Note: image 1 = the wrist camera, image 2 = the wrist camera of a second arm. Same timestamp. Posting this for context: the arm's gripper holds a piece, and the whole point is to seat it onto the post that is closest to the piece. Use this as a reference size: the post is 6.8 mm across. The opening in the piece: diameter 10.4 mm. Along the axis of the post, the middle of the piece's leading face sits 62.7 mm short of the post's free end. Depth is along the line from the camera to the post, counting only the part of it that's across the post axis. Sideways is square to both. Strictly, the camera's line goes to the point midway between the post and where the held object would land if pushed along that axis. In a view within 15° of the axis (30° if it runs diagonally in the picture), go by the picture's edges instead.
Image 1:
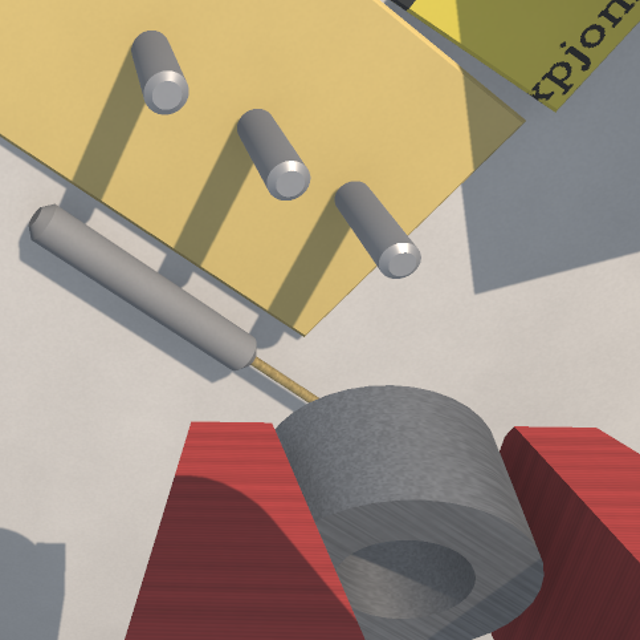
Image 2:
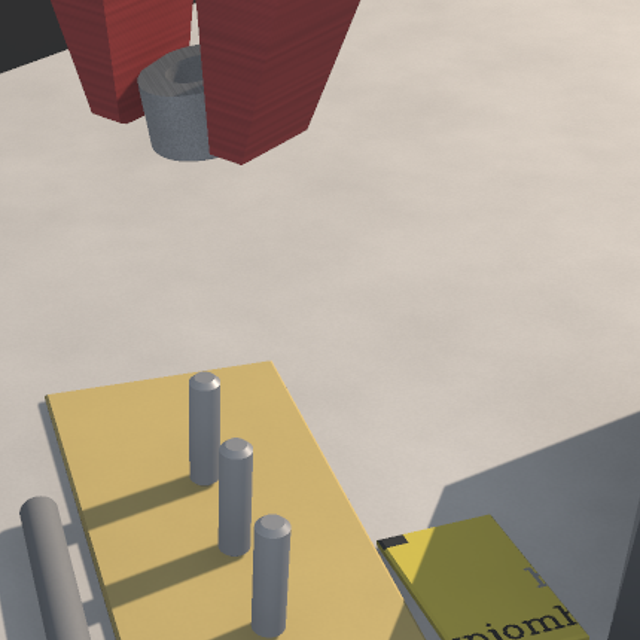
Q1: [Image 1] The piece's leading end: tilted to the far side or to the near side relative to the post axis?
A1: near side

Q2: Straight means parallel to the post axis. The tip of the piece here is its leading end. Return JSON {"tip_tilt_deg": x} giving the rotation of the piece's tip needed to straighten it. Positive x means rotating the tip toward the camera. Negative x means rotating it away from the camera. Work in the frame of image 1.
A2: {"tip_tilt_deg": -3.5}

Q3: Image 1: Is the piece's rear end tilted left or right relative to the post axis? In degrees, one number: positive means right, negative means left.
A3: -9.6

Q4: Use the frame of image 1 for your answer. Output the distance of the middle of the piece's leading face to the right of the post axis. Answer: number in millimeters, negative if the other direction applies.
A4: -6.3
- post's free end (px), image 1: (290, 184)
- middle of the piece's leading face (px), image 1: (374, 462)
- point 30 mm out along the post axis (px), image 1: (348, 280)
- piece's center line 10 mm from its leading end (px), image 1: (398, 561)
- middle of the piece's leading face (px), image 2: (208, 133)
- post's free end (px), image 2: (236, 444)
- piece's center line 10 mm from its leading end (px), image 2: (197, 78)
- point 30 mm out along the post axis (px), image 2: (238, 313)
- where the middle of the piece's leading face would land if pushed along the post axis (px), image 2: (207, 430)
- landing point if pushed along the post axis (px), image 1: (242, 183)

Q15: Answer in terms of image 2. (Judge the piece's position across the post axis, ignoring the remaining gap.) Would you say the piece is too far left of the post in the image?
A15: Yes
